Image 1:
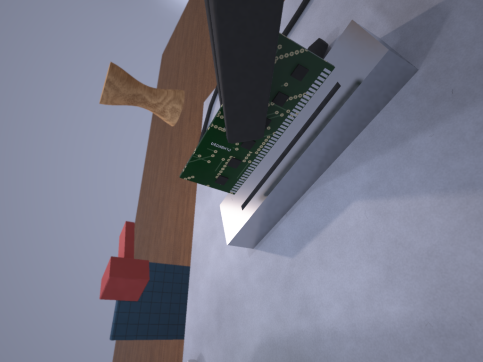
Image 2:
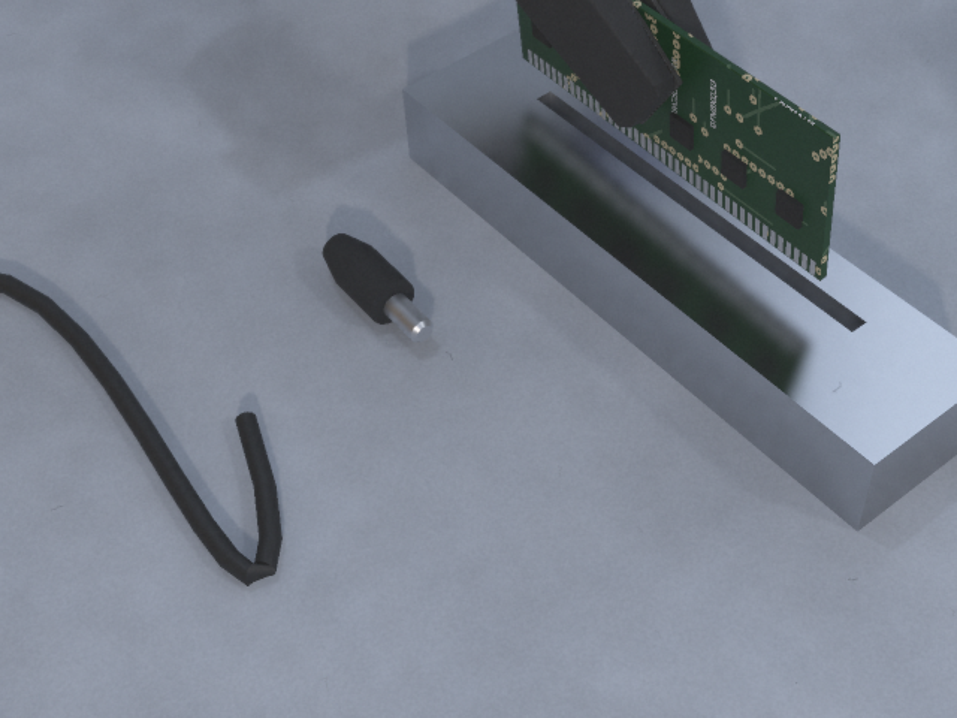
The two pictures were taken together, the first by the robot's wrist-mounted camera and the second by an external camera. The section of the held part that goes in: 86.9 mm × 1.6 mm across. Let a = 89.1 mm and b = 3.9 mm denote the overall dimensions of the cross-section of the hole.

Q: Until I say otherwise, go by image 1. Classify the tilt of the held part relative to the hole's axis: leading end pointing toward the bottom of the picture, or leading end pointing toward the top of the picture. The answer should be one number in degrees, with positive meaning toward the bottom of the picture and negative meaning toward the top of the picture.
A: 3

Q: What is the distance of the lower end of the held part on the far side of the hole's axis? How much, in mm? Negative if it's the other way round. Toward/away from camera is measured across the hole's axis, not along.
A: -1.7

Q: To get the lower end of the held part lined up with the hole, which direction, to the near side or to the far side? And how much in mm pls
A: far side, 1.7 mm

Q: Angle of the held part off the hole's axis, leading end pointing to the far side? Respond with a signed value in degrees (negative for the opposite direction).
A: -3

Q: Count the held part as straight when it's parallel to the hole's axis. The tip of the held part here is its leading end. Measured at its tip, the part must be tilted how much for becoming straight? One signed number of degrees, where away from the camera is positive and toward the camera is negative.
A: +3°

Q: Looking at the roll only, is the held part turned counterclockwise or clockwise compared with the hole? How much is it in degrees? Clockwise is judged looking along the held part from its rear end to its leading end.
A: clockwise, 2 degrees
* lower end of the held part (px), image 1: x=276, y=140
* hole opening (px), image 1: x=283, y=155
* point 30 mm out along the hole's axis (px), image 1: x=233, y=139
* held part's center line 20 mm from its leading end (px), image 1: x=242, y=125
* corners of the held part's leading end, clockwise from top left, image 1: x=331, y=70, x=332, y=71, x=236, y=192, x=236, y=190
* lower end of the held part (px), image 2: x=661, y=158
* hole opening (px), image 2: x=688, y=201
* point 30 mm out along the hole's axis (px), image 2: x=698, y=79
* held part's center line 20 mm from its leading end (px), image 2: x=659, y=78
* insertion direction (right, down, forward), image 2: [0.05, 0.66, 0.75]
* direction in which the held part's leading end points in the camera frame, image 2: [0.11, 0.64, 0.76]
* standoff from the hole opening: 7.9 mm
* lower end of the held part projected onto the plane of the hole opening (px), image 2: x=659, y=189
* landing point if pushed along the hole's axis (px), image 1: x=288, y=144

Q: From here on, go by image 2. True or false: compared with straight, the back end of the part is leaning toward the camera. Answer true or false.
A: true

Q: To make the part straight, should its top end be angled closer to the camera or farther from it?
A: It should be angled farther from the camera.
